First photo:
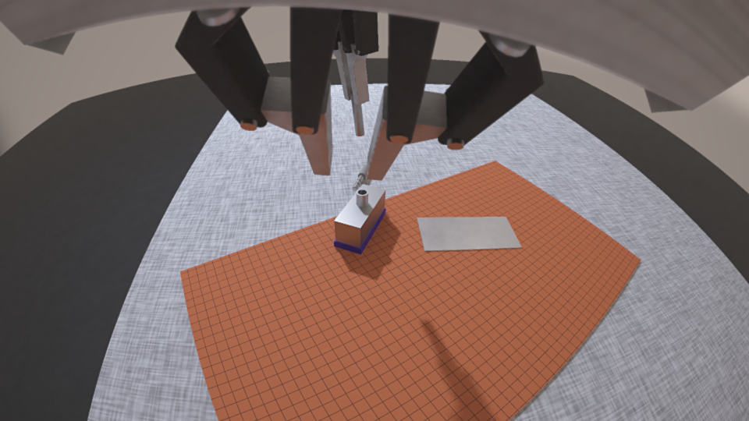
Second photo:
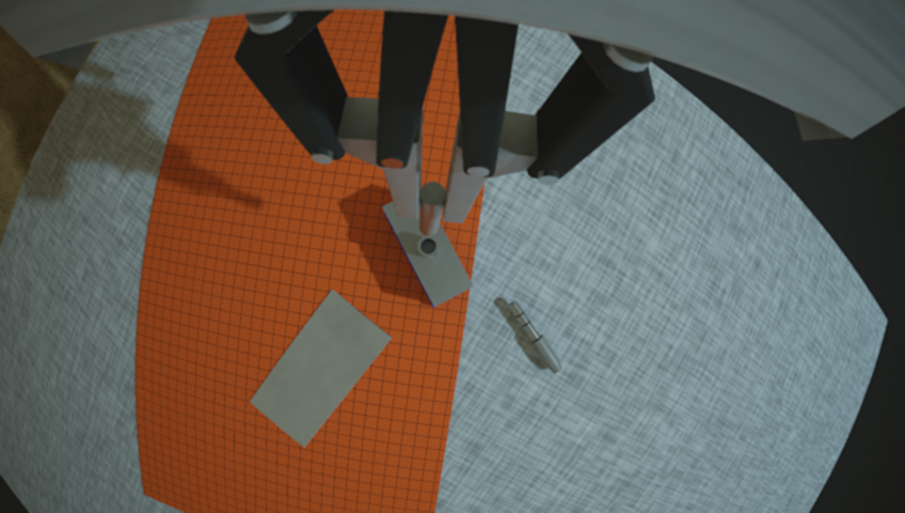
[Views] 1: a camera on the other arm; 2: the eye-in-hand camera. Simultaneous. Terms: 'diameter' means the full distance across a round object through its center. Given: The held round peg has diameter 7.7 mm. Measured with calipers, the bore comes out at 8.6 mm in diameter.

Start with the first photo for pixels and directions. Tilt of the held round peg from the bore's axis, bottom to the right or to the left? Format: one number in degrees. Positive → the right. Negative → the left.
6

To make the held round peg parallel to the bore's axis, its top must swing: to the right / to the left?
right

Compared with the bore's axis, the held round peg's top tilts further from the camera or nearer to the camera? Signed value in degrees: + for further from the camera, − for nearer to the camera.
-3

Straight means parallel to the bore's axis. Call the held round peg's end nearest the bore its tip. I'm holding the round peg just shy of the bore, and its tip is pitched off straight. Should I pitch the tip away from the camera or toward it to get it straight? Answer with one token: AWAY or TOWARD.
TOWARD

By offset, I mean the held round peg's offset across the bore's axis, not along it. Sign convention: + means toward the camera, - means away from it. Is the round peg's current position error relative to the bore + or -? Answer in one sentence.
The error is +.

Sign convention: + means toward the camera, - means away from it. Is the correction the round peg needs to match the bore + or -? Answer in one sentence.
The correction is -.
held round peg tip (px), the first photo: (360, 134)
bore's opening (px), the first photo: (362, 192)
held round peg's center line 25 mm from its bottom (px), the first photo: (356, 106)
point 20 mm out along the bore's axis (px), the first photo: (362, 173)
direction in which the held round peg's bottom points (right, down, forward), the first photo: [0.10, 0.76, 0.64]
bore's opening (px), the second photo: (428, 246)
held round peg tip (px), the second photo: (428, 226)
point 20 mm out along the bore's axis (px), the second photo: (428, 242)
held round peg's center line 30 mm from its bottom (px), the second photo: (431, 203)
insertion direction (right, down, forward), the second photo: [-0.06, 0.06, 1.00]
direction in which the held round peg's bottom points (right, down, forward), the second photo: [-0.09, 0.18, 0.98]
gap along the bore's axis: 59.1 mm
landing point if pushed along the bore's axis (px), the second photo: (428, 241)
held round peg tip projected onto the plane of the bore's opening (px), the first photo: (359, 193)

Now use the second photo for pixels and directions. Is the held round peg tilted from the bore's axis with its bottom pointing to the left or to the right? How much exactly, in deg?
left, 2 deg

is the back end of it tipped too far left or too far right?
right

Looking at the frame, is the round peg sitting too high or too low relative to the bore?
Too high

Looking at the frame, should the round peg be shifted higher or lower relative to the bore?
Lower
